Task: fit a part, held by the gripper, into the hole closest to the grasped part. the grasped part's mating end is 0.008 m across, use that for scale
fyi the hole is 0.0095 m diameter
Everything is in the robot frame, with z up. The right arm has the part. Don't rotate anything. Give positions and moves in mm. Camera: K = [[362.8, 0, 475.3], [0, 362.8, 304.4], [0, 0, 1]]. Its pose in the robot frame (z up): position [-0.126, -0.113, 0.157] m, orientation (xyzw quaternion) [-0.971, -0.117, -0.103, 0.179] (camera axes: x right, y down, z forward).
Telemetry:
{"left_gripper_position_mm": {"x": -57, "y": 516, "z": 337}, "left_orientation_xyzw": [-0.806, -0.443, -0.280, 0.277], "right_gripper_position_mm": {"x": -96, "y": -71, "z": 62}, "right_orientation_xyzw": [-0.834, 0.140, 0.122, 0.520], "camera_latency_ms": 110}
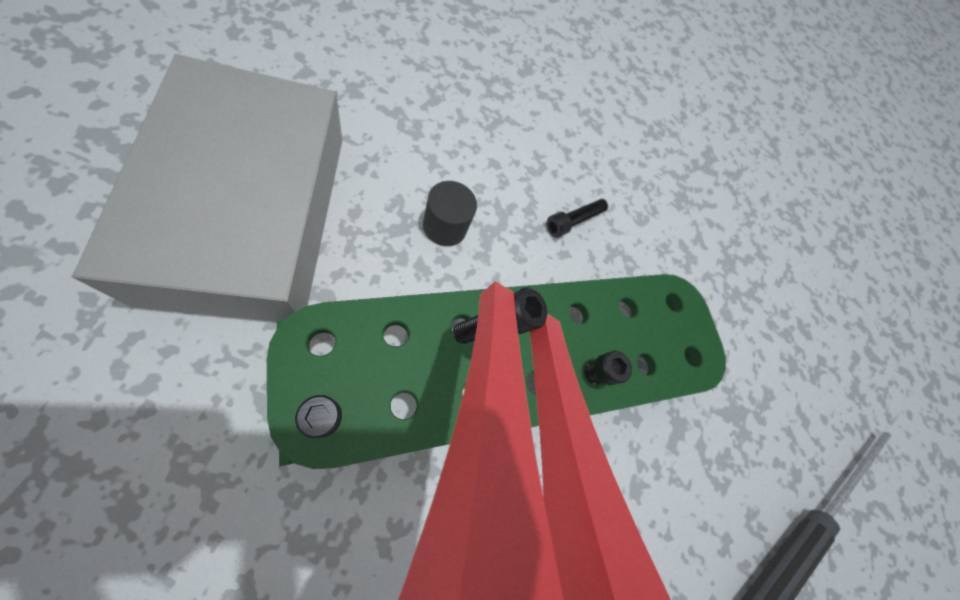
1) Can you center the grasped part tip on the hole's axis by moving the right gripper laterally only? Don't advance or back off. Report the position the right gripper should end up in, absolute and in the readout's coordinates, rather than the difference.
{"x": -94, "y": -64, "z": 62}

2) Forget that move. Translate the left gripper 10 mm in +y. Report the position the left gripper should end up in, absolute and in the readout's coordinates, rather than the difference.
{"x": -57, "y": 526, "z": 337}
